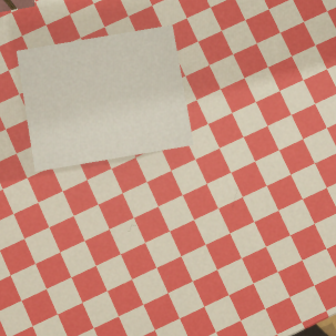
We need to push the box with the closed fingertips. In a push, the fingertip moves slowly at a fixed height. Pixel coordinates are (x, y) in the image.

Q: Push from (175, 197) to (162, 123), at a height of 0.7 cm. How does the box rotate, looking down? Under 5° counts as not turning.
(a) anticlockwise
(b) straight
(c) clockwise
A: a
